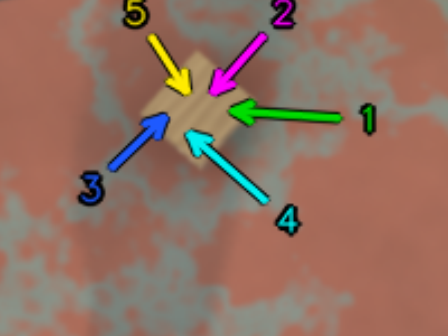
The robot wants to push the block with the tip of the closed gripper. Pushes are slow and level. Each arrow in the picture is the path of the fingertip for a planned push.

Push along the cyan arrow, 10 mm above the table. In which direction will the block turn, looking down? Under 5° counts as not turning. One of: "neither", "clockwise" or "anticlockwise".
clockwise
